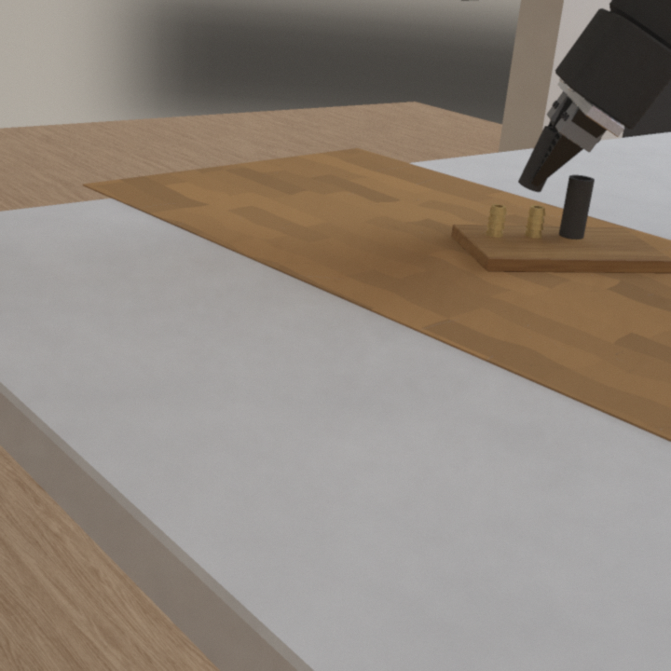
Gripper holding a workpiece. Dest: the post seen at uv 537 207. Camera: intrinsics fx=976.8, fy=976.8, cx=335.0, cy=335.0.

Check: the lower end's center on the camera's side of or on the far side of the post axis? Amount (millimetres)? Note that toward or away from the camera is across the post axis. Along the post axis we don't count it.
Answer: Hard to tell from this view: probably between 3 mm to the far side and 14 mm to the far side. I'd look again from closer, or from another side.
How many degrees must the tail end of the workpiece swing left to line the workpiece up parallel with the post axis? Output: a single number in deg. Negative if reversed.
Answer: 16.6
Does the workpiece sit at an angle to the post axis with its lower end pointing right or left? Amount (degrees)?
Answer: left, 16.6°
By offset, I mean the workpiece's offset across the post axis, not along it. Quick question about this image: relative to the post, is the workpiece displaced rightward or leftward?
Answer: It's displaced leftward.
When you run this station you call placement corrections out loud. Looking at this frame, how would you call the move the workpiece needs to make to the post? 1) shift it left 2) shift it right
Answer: 2
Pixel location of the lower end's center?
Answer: [529, 186]
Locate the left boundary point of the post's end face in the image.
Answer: [530, 206]
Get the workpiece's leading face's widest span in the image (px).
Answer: 25 px
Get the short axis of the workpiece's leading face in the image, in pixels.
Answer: 6 px
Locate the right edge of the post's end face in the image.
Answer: [544, 208]
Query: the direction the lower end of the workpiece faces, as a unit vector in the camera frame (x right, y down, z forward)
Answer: [-0.36, 0.83, 0.43]
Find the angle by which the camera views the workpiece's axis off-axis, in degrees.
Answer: 77.2°
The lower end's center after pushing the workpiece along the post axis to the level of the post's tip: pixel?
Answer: [526, 202]
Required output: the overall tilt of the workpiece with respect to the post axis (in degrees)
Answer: 16.6°
